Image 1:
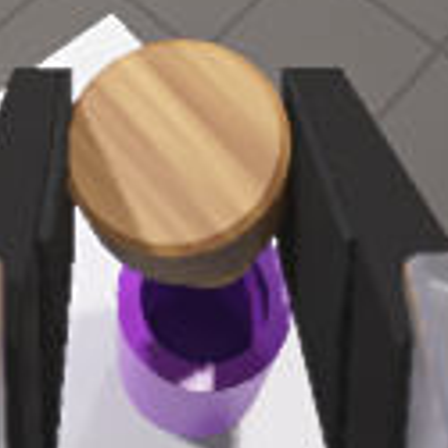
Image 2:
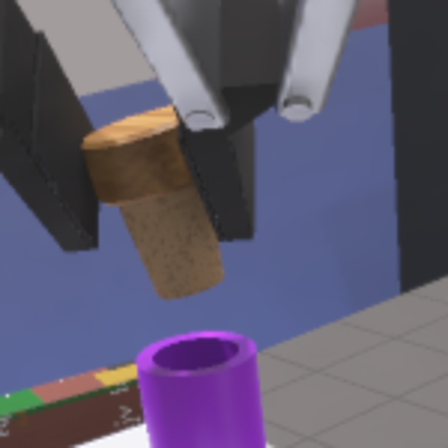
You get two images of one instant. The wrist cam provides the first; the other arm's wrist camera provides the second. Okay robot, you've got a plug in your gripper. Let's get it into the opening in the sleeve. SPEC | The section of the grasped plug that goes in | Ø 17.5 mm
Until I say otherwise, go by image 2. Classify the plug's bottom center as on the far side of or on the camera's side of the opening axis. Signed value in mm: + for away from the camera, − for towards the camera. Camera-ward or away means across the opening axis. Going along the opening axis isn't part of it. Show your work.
Image 2: bottom at (191, 285), opening at (195, 353)
Image 1: bottom at (207, 234), opening at (204, 296)
Let g be the gap along the axis, d the offset away from image 2's camera, and s the offset to the right in image 2
s ≈ 0.8 mm
In image 2 it looks 13.3 mm out along the axis: 0.94 g + 0.35 d = 13.3
In image 1 it looks 7.6 mm out along the axis: 0.26 g + 0.87 d + 0.43 s = 7.6
Solving: g = 12.4 mm, d = 4.6 mm
Answer: 4.6
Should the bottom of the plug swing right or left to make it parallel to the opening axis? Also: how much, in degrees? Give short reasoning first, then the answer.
Bottom at (191, 285)
30 mm back along its center line: (145, 135)
If it were straight, that would be at (171, 131)
The difference has a component of 26.3 px left
At about 5.32 px/mm, that's 26.3 / 5.32 = 4.9 mm
Its tail end leans asin(4.9 / 30) = 9° that way, so its bottom points right
Answer: left, 9 degrees
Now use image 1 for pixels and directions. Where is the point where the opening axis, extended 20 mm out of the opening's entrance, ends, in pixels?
(213, 253)
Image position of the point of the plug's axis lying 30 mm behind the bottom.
(176, 147)
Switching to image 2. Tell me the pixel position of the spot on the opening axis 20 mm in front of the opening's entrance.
(183, 256)
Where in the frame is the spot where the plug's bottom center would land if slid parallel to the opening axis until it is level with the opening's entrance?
(198, 345)
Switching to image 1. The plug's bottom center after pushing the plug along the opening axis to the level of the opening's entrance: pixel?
(202, 262)
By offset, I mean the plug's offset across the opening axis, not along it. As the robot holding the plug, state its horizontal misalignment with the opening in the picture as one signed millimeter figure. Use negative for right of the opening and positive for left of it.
+1.2 mm
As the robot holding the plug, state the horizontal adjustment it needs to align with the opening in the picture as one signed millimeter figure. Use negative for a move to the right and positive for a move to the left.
-1.2 mm
